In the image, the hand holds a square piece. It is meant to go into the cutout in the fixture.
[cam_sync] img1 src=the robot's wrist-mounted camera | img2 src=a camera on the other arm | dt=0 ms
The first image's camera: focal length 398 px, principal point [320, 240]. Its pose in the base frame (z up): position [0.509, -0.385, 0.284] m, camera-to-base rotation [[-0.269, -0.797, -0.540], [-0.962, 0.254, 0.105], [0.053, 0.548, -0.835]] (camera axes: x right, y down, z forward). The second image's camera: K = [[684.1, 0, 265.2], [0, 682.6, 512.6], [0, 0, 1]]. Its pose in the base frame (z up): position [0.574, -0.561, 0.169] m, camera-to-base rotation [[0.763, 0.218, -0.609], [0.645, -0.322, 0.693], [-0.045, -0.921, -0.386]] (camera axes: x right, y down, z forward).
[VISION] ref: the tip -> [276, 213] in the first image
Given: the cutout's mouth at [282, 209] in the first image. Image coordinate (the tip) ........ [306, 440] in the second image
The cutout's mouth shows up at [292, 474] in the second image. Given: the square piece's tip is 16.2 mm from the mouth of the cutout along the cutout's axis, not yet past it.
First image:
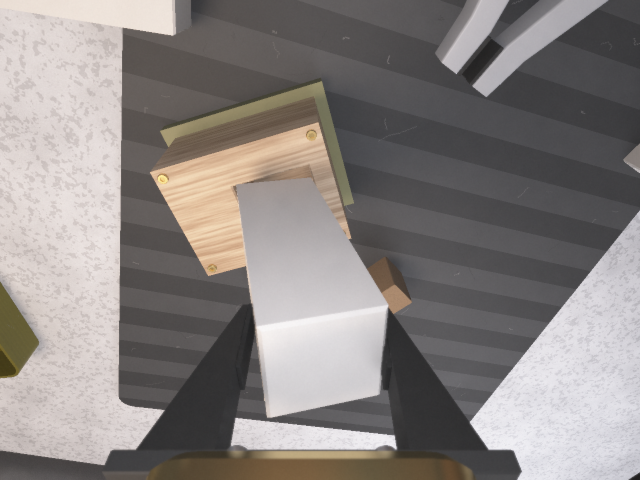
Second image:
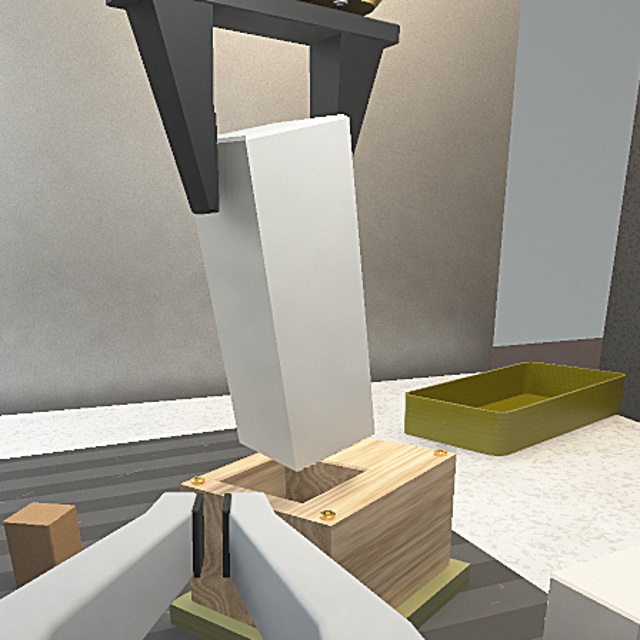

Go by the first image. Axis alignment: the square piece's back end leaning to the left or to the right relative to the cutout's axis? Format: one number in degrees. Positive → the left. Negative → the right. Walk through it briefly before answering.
Tip at [276, 213]
50 mm back along its center line: [291, 259]
If it were straight, that would be at [272, 266]
The difference has a component of 18.5 px to the right
At about 2.16 px/mm, that's 18.5 / 2.16 = 8.6 mm
Its back end leans asin(8.6 / 50) = 10° that way, so its tip points to the left
Answer: -10
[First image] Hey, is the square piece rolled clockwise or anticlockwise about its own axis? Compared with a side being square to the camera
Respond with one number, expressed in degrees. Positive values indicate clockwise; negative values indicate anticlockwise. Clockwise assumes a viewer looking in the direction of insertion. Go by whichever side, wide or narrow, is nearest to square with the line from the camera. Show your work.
Across its tip, its midline runs from [242, 217] to [309, 210]
Square to the camera, that would run from [243, 224] to [308, 203]
So it's rolled about 12° clockwise
Answer: 12
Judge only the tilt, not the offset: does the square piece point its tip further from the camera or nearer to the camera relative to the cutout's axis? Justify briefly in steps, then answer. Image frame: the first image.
Tip at [276, 213]
50 mm back along its center line: [291, 259]
If it were straight, that would be at [272, 266]
The difference has a component of 7.1 px nearer to the camera
At about 1.73 px/mm, that's 7.1 / 1.73 = 4.1 mm
Its back end leans asin(4.1 / 50) = 5° that way, so its tip points further from the camera
Answer: Further
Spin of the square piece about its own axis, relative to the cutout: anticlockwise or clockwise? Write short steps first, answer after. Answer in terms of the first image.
Across its tip, its midline runs from [242, 217] to [309, 210]
Matched to the cutout, that would run from [244, 225] to [307, 202]
So it's rolled about 16° clockwise
Answer: Clockwise
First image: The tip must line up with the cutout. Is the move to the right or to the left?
Right
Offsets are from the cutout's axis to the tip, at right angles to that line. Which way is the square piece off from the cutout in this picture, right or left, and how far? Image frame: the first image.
Left, 3.7 mm
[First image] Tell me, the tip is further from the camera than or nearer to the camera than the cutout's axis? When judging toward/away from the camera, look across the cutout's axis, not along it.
Nearer
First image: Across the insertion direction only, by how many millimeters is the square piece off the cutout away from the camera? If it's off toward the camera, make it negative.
-6.2 mm
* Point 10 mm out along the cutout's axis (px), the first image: [282, 218]
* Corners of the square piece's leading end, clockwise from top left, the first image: [238, 185], [308, 178], [309, 238], [245, 246]
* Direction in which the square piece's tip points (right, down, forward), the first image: [-0.23, -0.48, 0.85]
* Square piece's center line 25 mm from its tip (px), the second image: [298, 385]
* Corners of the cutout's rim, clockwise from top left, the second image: [216, 480], [284, 452], [367, 469], [302, 502]
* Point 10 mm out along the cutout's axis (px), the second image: [291, 452]
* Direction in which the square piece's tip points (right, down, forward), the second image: [0.16, 0.84, 0.52]
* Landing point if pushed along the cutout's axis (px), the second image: [307, 476]
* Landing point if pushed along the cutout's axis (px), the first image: [277, 200]
